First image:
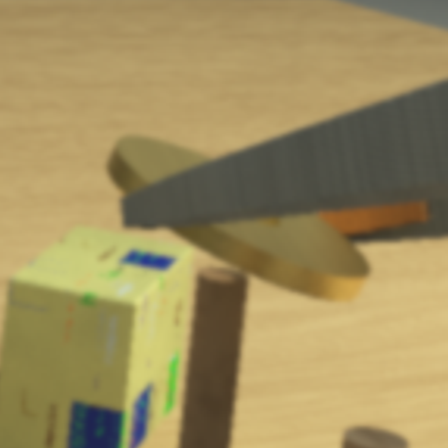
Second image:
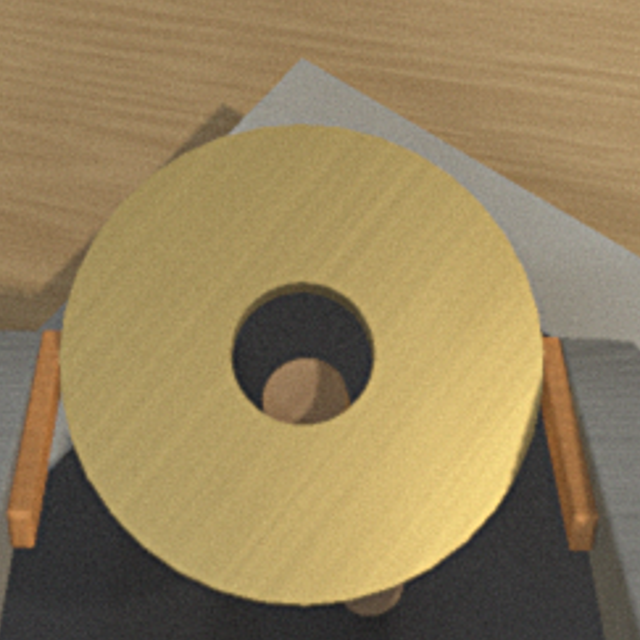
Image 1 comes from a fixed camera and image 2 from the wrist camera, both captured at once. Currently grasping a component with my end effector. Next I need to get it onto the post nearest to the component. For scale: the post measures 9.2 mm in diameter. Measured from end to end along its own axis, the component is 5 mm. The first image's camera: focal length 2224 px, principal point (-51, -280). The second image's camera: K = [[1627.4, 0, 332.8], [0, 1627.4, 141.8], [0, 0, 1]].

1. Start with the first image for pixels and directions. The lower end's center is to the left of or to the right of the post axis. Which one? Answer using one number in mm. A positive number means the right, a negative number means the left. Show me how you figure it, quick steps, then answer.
Lower end at (231, 227), post at (223, 274)
Gap along the axis ≈ 8.2 mm
Pushed straight on, it lands at (226, 273)
Its miss has a component of 2.8 px to the right
Scale that way ≈ 5.74 px/mm
Offset = 2.8 / 5.74 = 0.5 mm
Answer: 0.5
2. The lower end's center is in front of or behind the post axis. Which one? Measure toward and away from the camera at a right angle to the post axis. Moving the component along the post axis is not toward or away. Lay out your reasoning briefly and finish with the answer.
The first image: lower end at (231, 227), post at (223, 274)
The second image: lower end at (301, 361), post at (304, 396)
Let g be the gap along the axis, d the offset away from the first image's camera, and s the offset to the right in the first image
s ≈ 0.5 mm
In the first image it looks 8.2 mm out along the axis: 0.97 g + 0.26 d = 8.2
In the second image it looks 1.0 mm across the axis (right is positive): 0.97 d + 0.25 s = 1.0
Solving: g = 8.2 mm, d = 0.9 mm
Answer: behind
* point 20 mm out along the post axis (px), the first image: (235, 163)
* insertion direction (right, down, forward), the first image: [-0.10, 0.99, 0.03]
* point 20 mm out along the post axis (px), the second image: (273, 308)
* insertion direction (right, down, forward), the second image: [0.14, 0.56, 0.81]
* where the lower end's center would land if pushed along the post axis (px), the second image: (313, 395)
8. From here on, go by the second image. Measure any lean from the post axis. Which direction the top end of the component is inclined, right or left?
It is inclined to the right.
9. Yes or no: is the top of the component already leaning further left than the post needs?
no
